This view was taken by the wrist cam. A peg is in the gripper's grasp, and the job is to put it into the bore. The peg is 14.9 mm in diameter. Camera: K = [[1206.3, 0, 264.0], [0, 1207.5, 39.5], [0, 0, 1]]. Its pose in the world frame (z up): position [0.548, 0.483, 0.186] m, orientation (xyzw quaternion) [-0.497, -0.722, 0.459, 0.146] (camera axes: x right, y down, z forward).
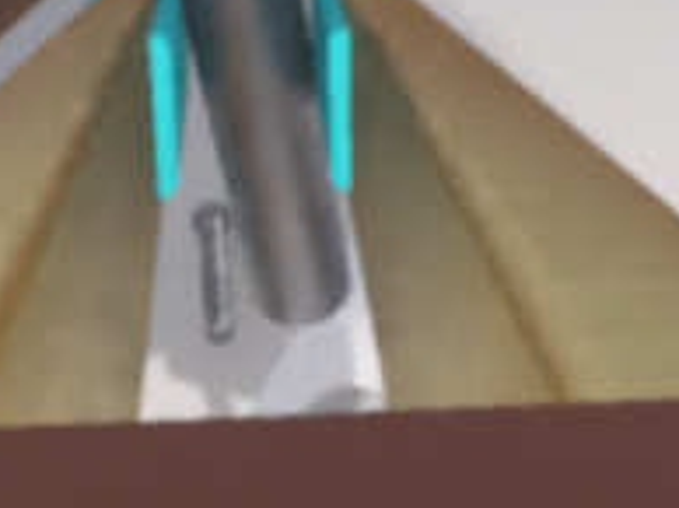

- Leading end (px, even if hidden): (302, 291)
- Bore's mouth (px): (346, 416)
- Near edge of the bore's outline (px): (358, 455)
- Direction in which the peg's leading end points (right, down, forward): [0.15, 0.77, 0.62]
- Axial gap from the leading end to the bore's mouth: 27.8 mm
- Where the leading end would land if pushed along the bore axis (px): (341, 411)
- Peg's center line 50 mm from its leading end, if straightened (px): (213, 19)
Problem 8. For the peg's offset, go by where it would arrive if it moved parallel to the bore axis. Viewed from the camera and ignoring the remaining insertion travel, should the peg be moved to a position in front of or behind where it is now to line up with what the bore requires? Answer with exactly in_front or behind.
in_front
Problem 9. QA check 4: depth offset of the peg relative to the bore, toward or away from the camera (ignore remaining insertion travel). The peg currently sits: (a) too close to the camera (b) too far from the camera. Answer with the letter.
b
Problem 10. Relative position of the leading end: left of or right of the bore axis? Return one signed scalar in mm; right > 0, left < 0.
-0.3
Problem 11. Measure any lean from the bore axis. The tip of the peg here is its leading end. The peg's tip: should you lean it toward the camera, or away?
toward
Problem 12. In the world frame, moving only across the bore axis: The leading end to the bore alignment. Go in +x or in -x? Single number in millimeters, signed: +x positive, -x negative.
0.8
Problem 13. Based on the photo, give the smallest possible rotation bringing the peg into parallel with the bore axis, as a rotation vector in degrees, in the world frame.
[7, -2, 0]
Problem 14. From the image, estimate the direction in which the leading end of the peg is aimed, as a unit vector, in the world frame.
[-0.04, -0.13, -0.99]
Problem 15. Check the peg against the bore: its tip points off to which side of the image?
Left
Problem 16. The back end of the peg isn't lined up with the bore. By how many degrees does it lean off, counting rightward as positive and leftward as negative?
+4°
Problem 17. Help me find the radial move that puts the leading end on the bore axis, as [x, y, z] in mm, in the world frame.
[0.8, 1.1, 0.0]
